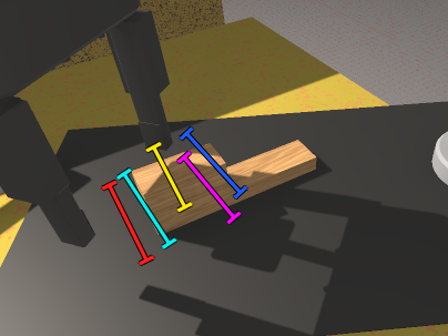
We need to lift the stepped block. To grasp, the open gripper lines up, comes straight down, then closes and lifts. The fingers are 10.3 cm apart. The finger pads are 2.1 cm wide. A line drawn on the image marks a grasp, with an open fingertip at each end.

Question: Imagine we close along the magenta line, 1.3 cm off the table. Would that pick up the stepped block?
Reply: Yes.
